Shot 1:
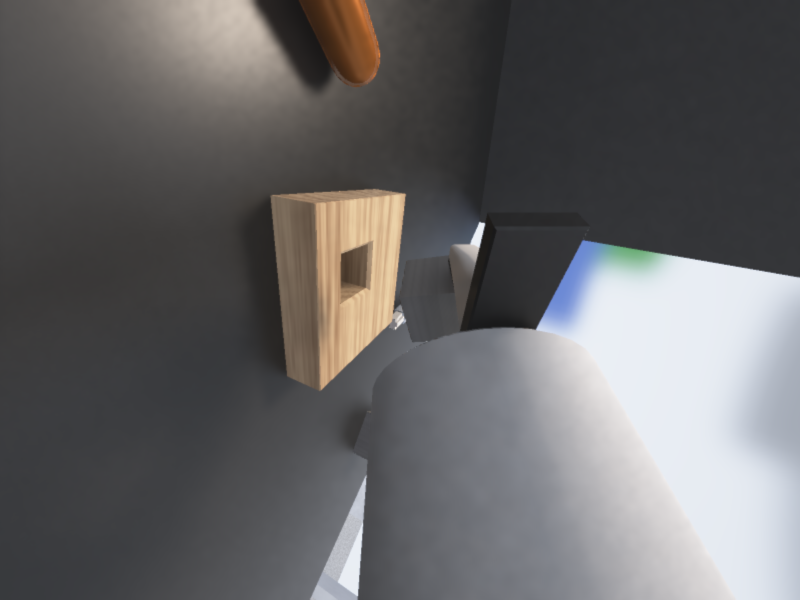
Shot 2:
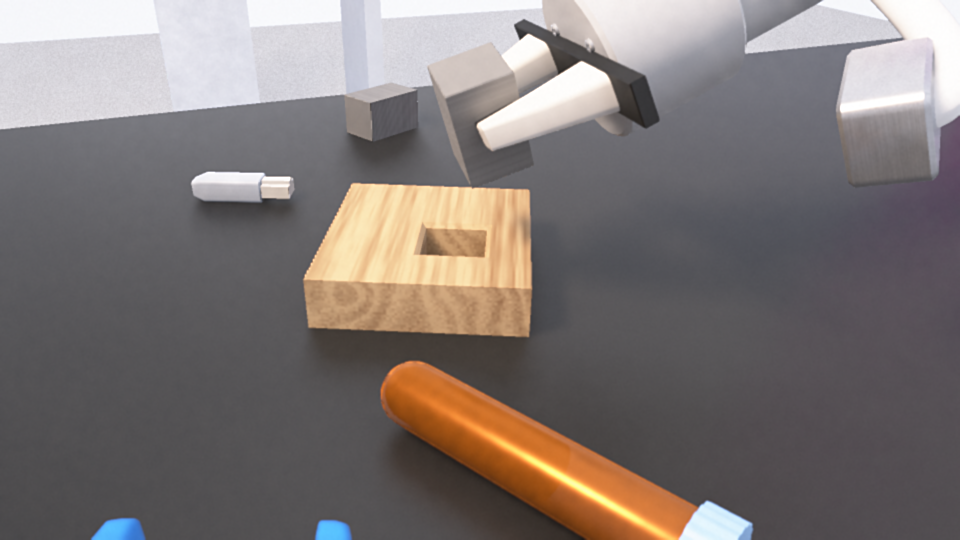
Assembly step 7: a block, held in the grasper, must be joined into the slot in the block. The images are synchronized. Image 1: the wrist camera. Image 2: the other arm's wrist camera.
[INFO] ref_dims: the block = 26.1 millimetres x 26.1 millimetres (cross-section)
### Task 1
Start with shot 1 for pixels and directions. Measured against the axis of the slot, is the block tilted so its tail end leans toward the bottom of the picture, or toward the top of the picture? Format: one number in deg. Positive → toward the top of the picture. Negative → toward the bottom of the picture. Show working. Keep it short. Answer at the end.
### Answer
Tip at [408, 300]
10 mm back along its center line: [431, 299]
If it were straight, that would be at [429, 306]
The difference has a component of 8.0 px toward the top of the picture
At about 2.29 px/mm, that's 8.0 / 2.29 = 3.5 mm
Its tail end leans asin(3.5 / 10) = 20° that way, so its tip points toward the bottom of the picture
Final answer: +20
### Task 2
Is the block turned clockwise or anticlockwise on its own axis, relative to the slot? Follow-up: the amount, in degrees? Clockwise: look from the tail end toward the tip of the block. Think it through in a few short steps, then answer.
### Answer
Across its tip, its midline runs from [402, 278] to [414, 320]
Matched to the slot, that would run from [404, 274] to [413, 325]
So it's rolled about 19° anticlockwise
Final answer: 19° anticlockwise
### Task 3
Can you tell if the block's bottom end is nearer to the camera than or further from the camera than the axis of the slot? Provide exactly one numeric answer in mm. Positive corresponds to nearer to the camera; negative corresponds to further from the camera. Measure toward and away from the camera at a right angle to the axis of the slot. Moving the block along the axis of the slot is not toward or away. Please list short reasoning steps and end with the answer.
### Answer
Shot 1: tip at [408, 300], slot at [357, 273]
Shot 2: tip at [493, 160], slot at [454, 239]
Let g be the gap along the axis, d the offset away from shot 1's camera, and s the offset downward in shot 1
s ≈ 5.9 mm
In shot 1 it looks 24.9 mm out along the axis: 0.88 g + 0.48 d - 0.01 s = 24.9
In shot 2 it looks 15.5 mm across the axis (right is positive): -0.87 d + 0.5 s = 15.5
Solving: g = 36.2 mm, d = -14.4 mm
Final answer: +14.4
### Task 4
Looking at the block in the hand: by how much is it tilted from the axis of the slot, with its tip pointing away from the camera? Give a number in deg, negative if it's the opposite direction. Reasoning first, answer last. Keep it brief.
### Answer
Tip at [408, 300]
10 mm back along its center line: [431, 299]
If it were straight, that would be at [429, 306]
The difference has a component of 0.4 px further from the camera
At about 0.52 px/mm, that's 0.4 / 0.52 = 0.8 mm
Its tail end leans asin(0.8 / 10) = 5° that way, so its tip points nearer to the camera
Final answer: -5
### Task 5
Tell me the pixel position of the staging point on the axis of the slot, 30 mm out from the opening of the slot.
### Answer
[408, 287]
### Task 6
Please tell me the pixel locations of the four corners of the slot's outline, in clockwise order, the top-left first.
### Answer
[343, 255], [371, 244], [368, 288], [342, 305]
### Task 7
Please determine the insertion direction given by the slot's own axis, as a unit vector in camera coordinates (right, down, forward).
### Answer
[-0.91, -0.27, 0.33]
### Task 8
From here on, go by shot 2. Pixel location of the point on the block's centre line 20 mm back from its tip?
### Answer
[482, 119]
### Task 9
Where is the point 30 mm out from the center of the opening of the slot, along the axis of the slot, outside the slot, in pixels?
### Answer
[454, 173]
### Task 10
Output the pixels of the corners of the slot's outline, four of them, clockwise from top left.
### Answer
[426, 223], [487, 226], [484, 255], [418, 252]
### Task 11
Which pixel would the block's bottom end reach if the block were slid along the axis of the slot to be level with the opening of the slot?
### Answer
[490, 241]
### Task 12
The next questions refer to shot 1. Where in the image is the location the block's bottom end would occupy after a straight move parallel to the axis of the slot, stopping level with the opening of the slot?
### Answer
[340, 281]
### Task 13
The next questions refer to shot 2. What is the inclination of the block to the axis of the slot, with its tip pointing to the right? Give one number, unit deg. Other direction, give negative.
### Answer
+14
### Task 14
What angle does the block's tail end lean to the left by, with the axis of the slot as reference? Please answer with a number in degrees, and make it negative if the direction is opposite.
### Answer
+14
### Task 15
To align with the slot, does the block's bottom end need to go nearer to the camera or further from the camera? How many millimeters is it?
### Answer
1.7 mm further
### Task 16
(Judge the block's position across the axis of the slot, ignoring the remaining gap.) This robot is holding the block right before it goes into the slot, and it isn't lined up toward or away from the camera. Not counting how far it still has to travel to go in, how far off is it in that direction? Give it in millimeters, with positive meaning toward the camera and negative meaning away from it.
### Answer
+1.7 mm
